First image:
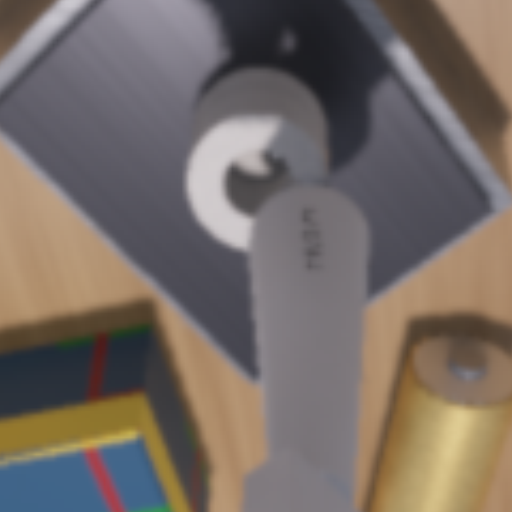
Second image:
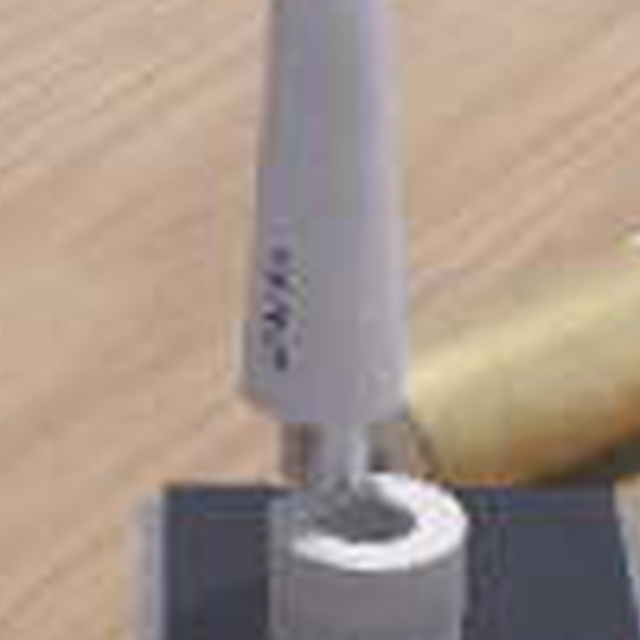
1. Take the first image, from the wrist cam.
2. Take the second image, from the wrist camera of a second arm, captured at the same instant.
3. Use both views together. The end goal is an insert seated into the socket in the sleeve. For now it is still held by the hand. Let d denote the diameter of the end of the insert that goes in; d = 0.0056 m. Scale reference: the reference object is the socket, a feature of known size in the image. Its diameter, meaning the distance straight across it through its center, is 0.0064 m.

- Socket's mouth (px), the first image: (258, 185)
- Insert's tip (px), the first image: (308, 205)
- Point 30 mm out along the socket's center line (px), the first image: (252, 398)
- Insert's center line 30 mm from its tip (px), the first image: (311, 421)
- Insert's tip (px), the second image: (322, 473)
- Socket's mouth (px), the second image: (367, 520)
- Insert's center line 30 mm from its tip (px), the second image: (328, 26)
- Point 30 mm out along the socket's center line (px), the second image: (375, 72)
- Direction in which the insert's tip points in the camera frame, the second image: [-0.06, 0.80, 0.60]
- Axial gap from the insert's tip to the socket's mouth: 1.3 mm
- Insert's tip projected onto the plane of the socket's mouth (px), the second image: (322, 491)
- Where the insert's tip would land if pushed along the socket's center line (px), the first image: (308, 197)
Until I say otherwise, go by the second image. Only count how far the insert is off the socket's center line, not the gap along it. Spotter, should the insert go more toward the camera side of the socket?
Yes
